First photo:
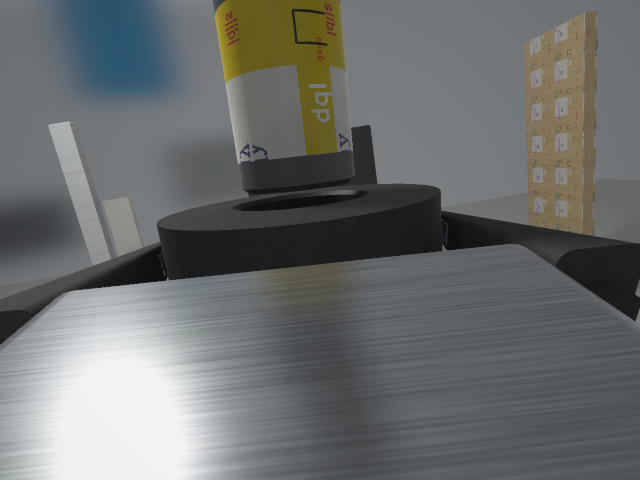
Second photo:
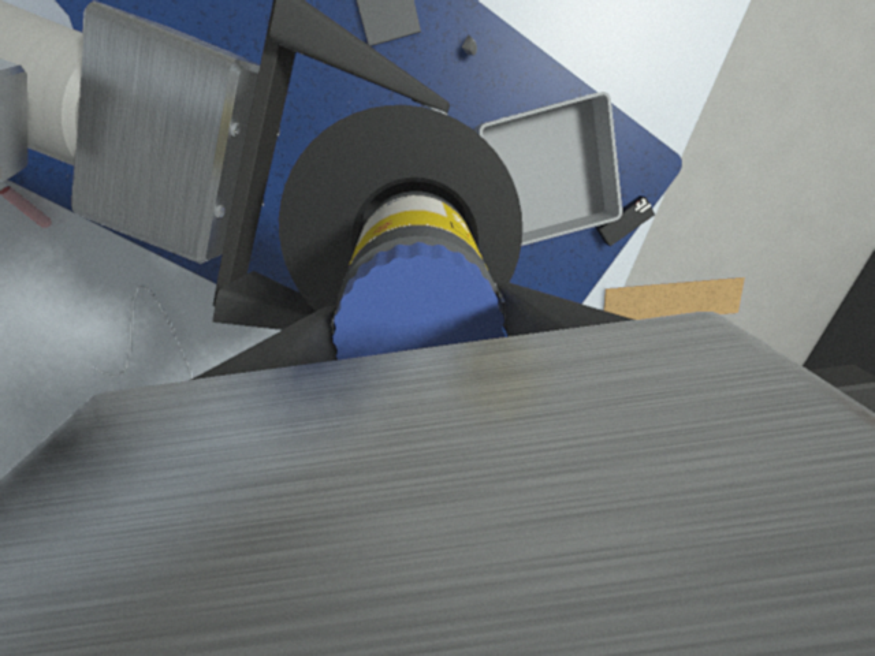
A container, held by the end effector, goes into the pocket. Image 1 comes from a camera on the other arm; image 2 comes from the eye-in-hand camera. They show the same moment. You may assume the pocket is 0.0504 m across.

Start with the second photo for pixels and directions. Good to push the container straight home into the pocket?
Yes. It's lined up and straight, so guide it straight in.
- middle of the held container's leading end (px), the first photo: (299, 186)
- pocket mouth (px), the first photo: (300, 199)
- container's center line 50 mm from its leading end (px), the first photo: (283, 50)
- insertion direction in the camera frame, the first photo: [0.11, 0.97, 0.22]
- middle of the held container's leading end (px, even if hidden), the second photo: (415, 246)
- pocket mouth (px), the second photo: (415, 243)
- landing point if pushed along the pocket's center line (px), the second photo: (415, 243)
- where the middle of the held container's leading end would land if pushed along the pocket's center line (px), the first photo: (300, 199)
